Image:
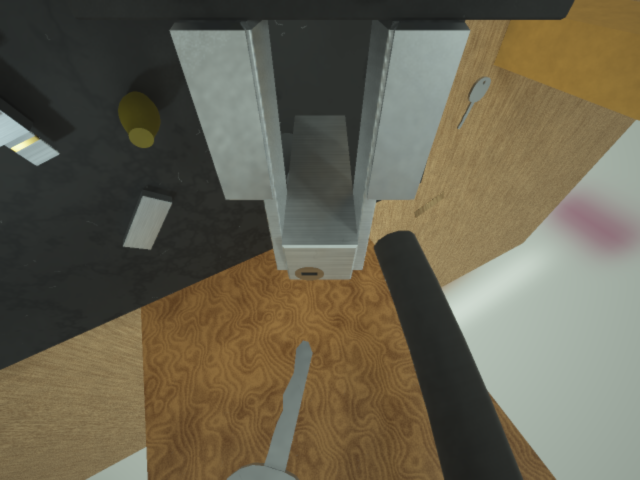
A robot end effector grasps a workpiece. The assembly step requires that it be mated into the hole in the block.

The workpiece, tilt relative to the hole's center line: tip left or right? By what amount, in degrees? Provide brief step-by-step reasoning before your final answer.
Tip at (305, 341)
30 mm back along its center line: (278, 450)
If it were straight, that would be at (302, 455)
The difference has a component of 24.2 px left
At about 3.57 px/mm, that's 24.2 / 3.57 = 6.8 mm
Its back end leans asin(6.8 / 30) = 13° that way, so its tip points right
=> 13 degrees right
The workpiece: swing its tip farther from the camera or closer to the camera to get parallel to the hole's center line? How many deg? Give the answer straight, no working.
4 degrees farther
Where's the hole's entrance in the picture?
(309, 273)
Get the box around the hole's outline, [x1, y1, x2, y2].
[301, 272, 317, 275]
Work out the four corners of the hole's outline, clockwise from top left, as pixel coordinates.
(301, 272), (317, 272), (317, 275), (301, 275)
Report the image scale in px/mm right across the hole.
2.4
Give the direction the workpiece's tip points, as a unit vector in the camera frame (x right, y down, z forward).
[0.23, -0.84, 0.50]
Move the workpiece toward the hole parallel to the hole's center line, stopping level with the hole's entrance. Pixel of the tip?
(308, 270)
